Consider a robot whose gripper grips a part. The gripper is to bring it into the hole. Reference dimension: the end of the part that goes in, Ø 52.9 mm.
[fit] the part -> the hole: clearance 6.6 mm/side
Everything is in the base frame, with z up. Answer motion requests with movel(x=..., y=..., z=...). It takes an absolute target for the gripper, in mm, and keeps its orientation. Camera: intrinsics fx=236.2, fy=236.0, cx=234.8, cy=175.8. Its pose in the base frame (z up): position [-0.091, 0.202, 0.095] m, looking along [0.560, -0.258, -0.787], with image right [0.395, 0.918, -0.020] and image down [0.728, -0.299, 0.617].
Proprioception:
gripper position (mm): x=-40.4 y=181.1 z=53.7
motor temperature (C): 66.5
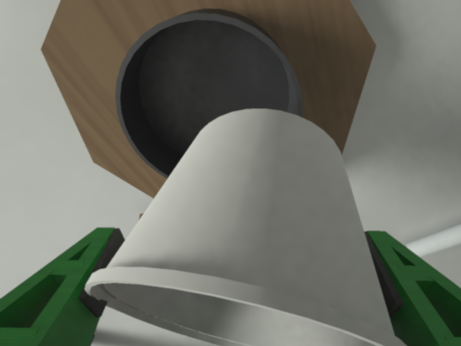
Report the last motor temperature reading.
66.5 C
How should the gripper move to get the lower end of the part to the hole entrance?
movel(x=-58.9, y=167.4, z=37.9)
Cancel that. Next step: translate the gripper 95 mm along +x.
movel(x=54.6, y=181.1, z=53.7)
